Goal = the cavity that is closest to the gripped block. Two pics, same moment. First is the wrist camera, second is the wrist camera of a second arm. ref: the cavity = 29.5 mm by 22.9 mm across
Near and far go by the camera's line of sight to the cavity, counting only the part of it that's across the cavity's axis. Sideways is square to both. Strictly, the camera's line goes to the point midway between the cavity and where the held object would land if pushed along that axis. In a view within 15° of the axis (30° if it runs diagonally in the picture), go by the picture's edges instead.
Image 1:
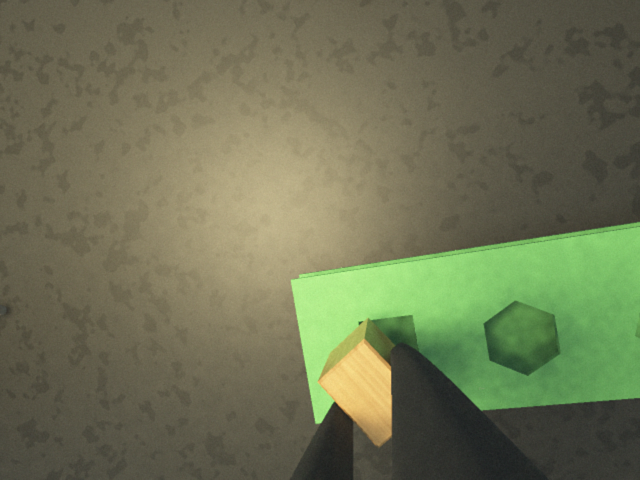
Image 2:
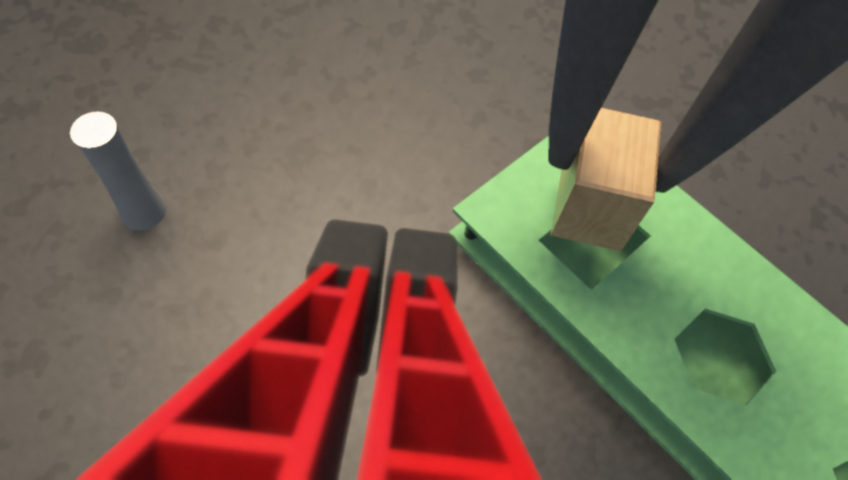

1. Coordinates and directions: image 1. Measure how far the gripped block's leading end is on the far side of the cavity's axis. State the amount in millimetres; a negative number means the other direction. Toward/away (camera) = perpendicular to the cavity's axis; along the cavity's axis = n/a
0.0
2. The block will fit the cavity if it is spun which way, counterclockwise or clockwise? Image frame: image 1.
clockwise
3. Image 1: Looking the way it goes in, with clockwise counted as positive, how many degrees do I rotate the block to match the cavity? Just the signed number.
+35
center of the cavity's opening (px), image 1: (390, 352)
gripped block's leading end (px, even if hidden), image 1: (373, 360)
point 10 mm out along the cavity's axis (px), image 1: (391, 361)
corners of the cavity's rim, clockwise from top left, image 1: (358, 321), (412, 314), (424, 384), (369, 389)
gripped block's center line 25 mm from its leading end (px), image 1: (371, 388)
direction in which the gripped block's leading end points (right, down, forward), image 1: [0.17, -0.03, 0.99]
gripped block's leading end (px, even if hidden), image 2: (589, 206)
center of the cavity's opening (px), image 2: (595, 238)
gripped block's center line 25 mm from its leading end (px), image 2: (615, 159)
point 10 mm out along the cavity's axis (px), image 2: (604, 222)
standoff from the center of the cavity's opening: 9.6 mm
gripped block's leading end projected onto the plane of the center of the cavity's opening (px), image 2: (581, 221)
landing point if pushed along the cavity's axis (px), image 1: (374, 351)
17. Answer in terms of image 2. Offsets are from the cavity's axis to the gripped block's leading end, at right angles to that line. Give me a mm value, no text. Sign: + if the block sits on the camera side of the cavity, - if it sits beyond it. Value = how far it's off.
-3.1
